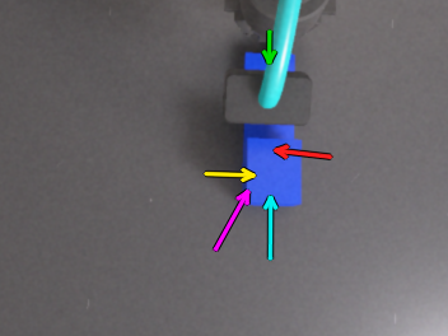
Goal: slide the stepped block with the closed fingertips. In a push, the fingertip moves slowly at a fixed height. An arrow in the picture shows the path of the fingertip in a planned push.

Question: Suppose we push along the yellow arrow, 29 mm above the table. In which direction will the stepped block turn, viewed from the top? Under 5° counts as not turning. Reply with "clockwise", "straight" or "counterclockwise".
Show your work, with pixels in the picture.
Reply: The push goes from (206, 173) to (253, 175).
In the picture, it goes mostly right.
The center of mass is at (270, 151).
The push's line passes below the center of mass.
Pushing right, below the center of mass, turns it counterclockwise.
Answer: counterclockwise
